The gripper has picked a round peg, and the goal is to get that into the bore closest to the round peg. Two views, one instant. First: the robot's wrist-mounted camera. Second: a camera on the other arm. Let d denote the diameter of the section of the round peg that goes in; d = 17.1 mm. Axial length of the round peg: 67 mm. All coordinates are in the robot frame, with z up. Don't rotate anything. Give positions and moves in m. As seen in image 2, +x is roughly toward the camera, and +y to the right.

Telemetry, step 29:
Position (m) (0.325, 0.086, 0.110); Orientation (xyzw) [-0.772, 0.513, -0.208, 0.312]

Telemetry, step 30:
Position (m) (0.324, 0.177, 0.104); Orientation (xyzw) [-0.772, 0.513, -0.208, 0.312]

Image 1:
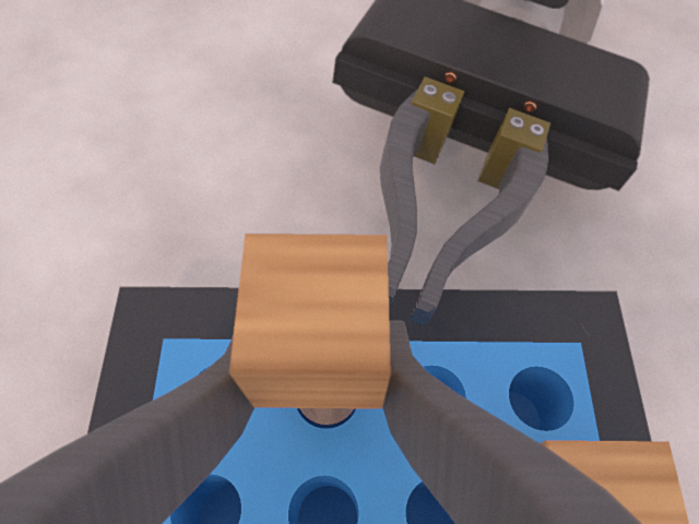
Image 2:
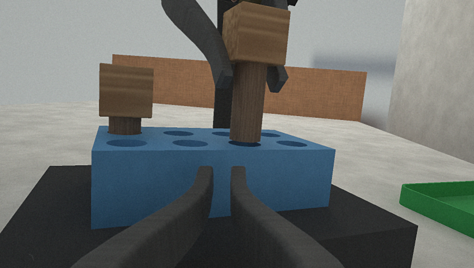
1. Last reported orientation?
[-0.772, 0.513, -0.208, 0.312]
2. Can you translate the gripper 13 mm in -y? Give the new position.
(0.324, 0.164, 0.104)
